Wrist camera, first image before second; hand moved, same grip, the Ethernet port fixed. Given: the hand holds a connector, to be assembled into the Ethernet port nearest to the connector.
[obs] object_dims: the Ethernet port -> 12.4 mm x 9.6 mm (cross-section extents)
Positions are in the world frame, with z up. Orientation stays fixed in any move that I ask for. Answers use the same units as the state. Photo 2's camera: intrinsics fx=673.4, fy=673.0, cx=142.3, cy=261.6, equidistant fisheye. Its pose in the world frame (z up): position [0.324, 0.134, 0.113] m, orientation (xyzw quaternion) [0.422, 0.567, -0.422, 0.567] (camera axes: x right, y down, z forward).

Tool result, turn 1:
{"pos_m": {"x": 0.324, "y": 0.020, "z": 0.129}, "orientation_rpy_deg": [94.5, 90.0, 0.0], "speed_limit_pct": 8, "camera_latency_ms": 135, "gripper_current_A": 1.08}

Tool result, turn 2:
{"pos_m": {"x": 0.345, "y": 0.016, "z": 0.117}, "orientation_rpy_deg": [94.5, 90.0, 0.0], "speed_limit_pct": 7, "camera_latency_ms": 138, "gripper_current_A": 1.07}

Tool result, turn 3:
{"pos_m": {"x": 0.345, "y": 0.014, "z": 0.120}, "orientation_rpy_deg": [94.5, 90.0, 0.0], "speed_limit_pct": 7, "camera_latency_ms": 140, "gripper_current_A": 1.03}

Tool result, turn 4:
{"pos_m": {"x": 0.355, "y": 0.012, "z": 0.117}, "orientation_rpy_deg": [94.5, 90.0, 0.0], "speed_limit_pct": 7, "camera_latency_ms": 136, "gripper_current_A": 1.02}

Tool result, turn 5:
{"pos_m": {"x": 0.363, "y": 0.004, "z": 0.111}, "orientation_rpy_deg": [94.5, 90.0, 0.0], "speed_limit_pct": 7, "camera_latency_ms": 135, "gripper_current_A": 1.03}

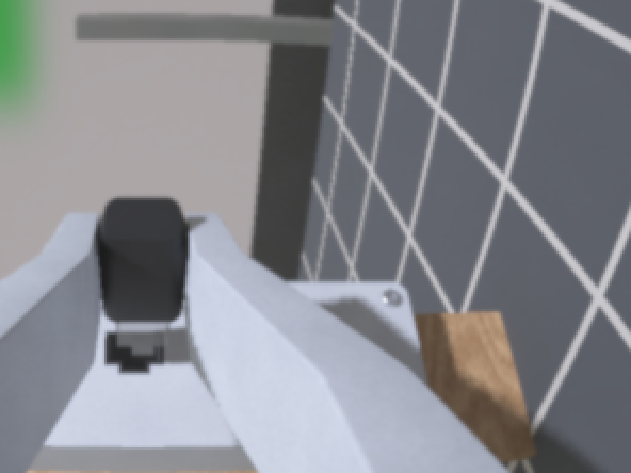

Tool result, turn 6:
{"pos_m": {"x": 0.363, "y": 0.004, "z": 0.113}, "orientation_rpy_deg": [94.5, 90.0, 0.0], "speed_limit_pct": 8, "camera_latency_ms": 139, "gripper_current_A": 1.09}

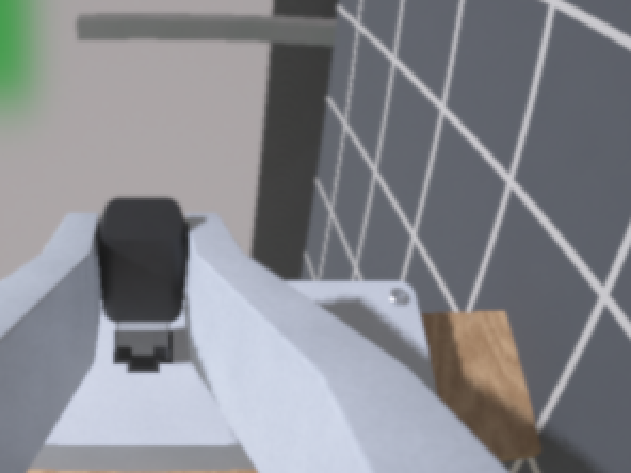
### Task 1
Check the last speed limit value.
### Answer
8%
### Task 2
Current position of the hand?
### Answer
{"x": 0.363, "y": 0.004, "z": 0.113}
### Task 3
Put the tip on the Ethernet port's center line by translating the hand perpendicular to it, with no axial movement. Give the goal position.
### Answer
{"x": 0.363, "y": 0.004, "z": 0.113}
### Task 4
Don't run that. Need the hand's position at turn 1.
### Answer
{"x": 0.324, "y": 0.020, "z": 0.129}
